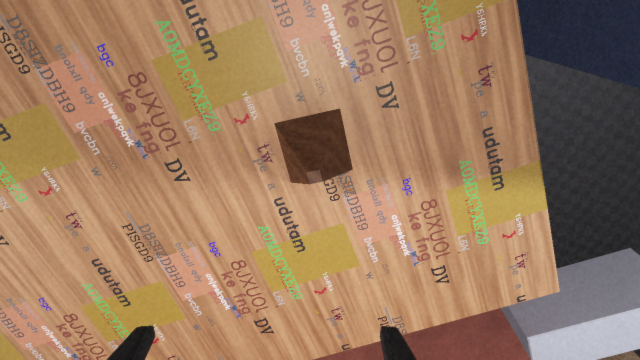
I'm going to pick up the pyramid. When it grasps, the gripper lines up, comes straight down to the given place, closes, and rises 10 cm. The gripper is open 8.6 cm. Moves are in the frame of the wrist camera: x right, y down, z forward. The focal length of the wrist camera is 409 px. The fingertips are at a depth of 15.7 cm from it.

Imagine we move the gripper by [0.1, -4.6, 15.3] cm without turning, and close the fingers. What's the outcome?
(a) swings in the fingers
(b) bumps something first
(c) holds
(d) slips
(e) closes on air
e

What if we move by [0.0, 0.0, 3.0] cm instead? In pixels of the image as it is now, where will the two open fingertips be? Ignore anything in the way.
[181, 306] and [370, 306]

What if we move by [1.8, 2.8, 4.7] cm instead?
[229, 351] and [402, 351]

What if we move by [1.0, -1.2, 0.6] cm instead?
[186, 293] and [402, 294]

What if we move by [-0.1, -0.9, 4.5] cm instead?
[190, 277] and [365, 278]

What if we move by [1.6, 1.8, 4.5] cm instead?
[224, 333] and [398, 334]

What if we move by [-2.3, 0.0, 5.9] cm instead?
[156, 289] and [320, 289]
